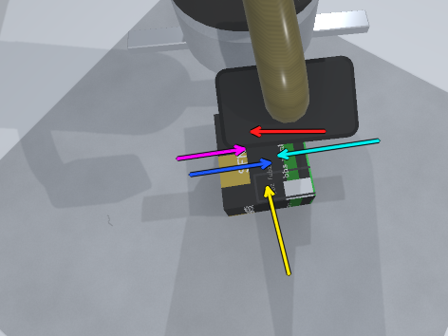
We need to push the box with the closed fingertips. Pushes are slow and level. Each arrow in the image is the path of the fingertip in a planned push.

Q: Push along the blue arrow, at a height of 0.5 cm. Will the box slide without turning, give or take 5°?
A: Yes
